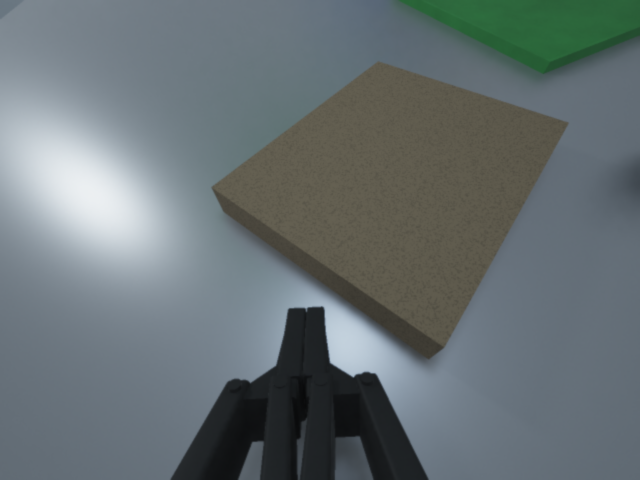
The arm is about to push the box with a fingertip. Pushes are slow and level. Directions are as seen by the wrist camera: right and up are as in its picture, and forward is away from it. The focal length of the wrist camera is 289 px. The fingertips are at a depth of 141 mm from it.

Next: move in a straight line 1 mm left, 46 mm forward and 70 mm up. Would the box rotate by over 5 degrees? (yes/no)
yes
